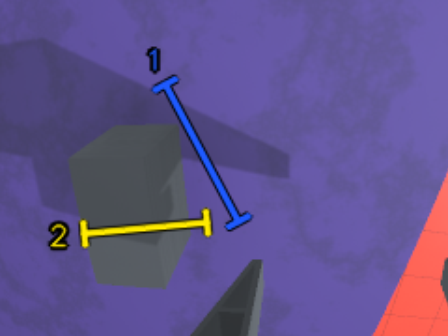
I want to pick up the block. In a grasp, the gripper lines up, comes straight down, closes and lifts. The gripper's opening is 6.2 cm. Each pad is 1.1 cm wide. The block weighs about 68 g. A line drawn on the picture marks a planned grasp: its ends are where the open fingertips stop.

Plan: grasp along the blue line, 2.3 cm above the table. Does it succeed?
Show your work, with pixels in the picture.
Open fingertips: [165, 84] and [238, 221]
Way in: clear.
Between the pads: nothing. They close 0.6 cm to the side of it.
Answer: No
